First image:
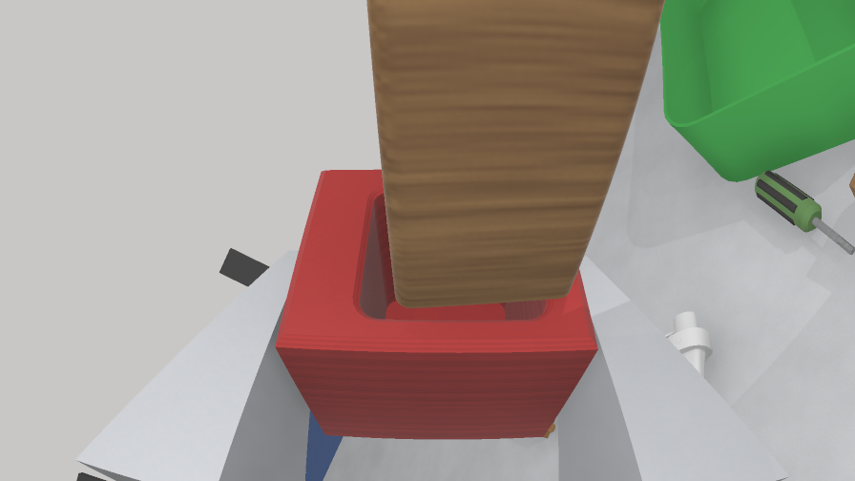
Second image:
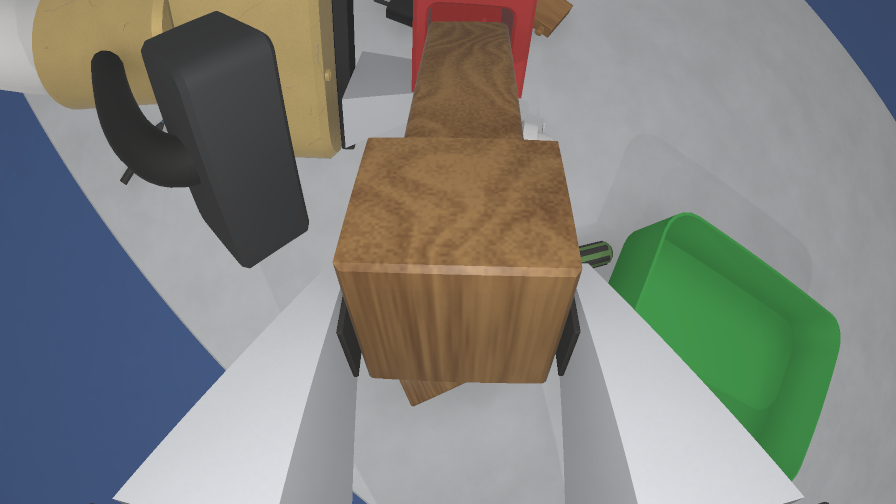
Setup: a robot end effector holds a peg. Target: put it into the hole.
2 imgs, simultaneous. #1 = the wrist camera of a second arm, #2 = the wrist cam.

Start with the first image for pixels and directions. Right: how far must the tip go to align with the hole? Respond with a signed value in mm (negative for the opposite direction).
-4
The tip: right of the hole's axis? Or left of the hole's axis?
right
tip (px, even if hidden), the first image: (475, 239)
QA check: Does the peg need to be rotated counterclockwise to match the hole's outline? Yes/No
No
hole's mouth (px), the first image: (452, 244)
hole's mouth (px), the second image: (469, 44)
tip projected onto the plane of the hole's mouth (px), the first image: (474, 244)
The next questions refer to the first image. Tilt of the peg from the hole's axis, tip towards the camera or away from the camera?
away
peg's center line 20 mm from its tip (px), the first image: (484, 148)
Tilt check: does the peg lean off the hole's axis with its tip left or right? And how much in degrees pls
0°
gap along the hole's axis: 1 mm
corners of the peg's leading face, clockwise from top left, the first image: (399, 192), (531, 187), (563, 295), (403, 306)
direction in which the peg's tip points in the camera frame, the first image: [0.01, 0.65, 0.76]
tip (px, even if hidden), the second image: (468, 55)
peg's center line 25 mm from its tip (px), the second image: (467, 86)
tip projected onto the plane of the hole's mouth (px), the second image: (468, 54)
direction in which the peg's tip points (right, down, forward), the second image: [0.05, -0.75, 0.66]
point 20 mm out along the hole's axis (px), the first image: (457, 151)
